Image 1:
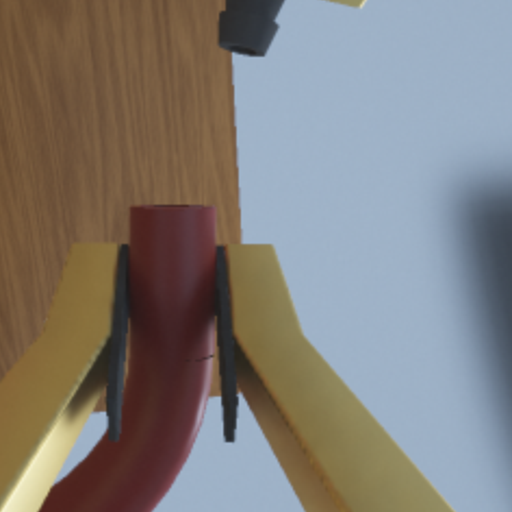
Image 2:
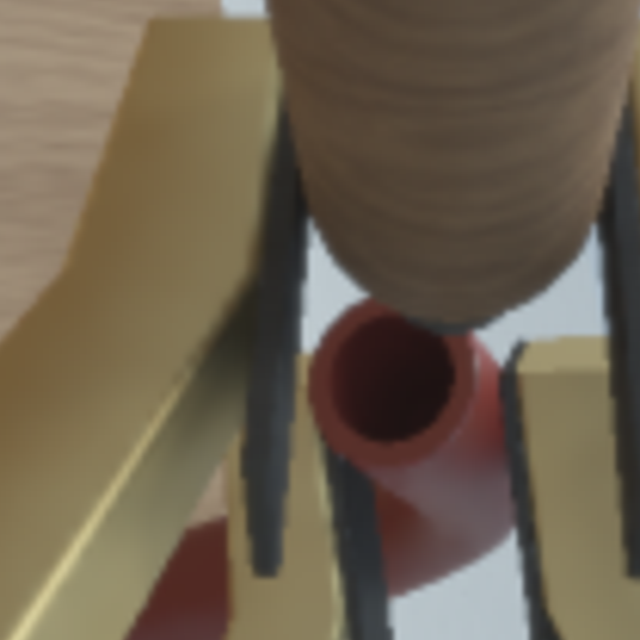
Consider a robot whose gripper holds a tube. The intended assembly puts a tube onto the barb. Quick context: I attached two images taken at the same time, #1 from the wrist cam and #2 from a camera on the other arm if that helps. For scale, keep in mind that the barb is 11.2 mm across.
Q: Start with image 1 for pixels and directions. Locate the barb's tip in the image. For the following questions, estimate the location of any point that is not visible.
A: (241, 49)
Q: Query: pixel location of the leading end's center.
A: (172, 206)
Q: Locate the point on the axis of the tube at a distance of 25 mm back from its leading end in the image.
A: (171, 340)
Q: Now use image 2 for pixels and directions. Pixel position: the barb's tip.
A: (453, 277)
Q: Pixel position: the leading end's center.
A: (391, 377)
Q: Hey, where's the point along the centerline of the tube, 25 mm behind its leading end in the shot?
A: (457, 437)
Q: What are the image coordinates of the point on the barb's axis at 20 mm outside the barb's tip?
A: (453, 345)
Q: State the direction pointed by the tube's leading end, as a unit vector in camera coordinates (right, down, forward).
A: [-0.24, -0.42, -0.88]
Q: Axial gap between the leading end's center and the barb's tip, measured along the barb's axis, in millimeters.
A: 30.3 mm
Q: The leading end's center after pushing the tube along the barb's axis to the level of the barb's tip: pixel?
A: (379, 281)
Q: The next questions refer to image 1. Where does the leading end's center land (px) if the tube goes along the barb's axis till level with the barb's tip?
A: (212, 42)
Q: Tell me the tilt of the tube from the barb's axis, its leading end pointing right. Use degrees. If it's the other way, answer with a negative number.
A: -14
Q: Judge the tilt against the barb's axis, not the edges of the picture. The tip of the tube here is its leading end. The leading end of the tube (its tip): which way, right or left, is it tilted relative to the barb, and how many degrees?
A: Left, 14°
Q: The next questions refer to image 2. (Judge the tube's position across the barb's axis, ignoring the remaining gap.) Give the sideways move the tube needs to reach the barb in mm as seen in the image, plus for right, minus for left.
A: +5.5 mm
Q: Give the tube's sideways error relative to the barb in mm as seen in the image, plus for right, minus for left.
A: -5.5 mm
